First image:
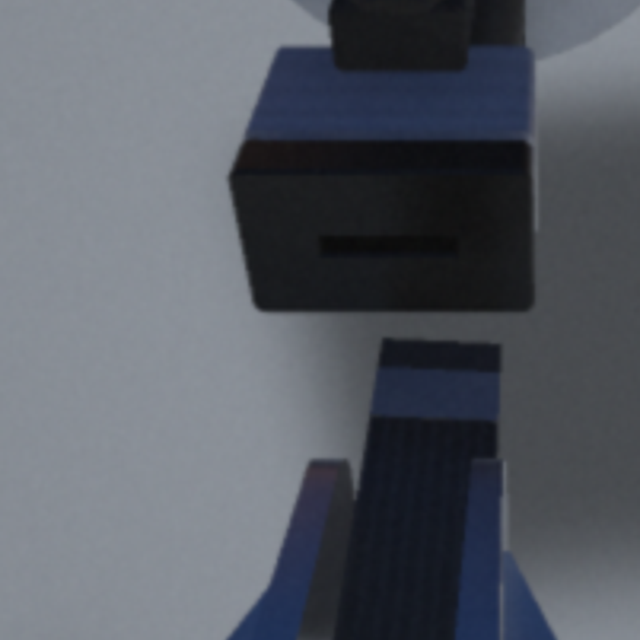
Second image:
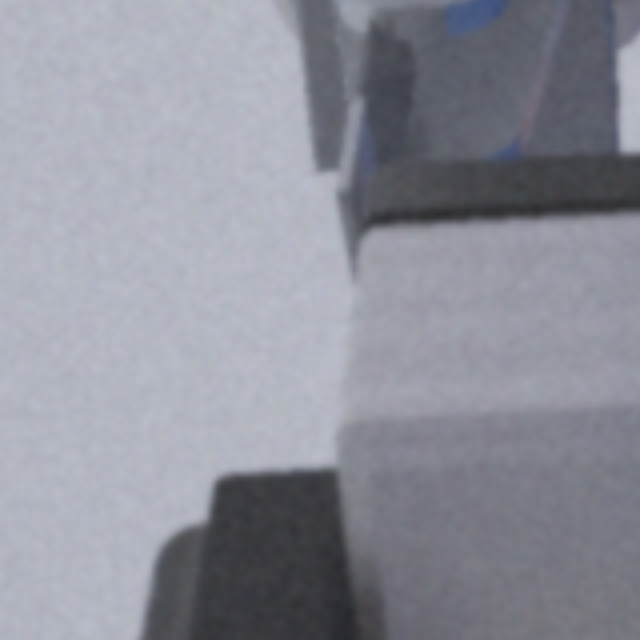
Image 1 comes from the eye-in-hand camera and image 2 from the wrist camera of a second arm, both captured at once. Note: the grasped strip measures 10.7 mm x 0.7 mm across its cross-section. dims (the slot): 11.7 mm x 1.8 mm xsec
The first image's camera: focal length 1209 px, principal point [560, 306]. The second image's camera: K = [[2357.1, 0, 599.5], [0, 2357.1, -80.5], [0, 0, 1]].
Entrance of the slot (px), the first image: [386, 246]
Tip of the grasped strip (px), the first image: [441, 343]
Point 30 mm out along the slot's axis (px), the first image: [339, 509]
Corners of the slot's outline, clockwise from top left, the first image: [317, 238], [454, 238], [455, 255], [320, 254]
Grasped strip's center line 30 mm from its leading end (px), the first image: [414, 616]
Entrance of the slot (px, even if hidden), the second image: [527, 352]
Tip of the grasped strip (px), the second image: [357, 271]
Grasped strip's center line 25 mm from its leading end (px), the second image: [392, 54]
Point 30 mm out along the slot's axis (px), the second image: [530, 89]
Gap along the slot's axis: 2.2 mm
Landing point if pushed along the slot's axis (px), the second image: [354, 294]
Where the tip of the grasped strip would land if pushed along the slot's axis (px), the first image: [443, 327]
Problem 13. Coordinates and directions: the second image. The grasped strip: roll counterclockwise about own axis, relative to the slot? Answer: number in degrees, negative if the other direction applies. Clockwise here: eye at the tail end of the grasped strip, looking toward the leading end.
-4
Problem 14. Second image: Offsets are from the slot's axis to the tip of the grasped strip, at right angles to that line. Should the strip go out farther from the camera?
Yes
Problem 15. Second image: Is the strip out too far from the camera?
No
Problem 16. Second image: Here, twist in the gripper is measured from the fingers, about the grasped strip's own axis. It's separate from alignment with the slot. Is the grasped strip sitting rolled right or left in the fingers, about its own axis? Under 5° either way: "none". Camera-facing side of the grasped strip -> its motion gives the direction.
none
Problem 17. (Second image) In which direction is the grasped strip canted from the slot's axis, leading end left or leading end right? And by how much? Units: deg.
Left, 1°
